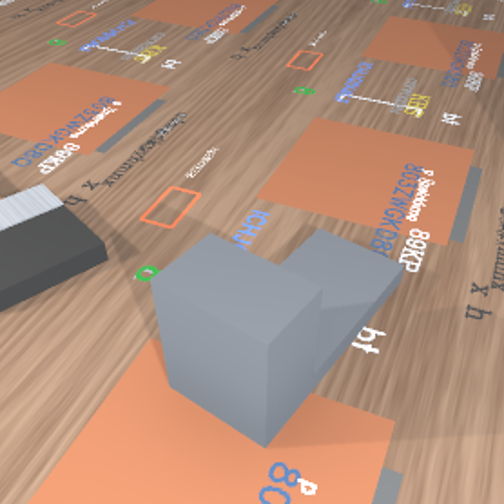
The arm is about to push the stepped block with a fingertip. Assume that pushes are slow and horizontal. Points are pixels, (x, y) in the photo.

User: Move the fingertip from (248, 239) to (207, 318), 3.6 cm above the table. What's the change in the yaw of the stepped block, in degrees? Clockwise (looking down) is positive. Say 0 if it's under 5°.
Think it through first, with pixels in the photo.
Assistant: In the photo, it goes mostly down.
The center of mass is at (267, 326). Projected to the push's height, it's at (267, 305).
The push's line passes left of the center of mass.
Pushing down, left of the center of mass, turns it counterclockwise.
Answer: -27
